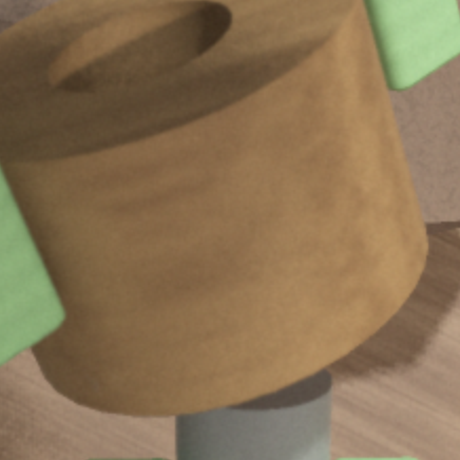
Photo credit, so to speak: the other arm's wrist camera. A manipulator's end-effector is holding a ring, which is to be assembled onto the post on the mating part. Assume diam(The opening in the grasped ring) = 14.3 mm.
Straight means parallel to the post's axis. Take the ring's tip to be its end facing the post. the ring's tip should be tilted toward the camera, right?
yes

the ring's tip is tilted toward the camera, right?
no

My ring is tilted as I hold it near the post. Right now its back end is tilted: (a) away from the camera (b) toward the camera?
b

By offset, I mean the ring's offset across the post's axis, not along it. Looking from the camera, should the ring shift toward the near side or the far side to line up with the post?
Far side

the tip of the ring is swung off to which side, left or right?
right

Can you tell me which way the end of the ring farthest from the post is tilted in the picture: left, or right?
Left

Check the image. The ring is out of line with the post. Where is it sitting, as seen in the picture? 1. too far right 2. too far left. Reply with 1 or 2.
2

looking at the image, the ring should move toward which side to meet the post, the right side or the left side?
the right side

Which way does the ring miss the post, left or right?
left
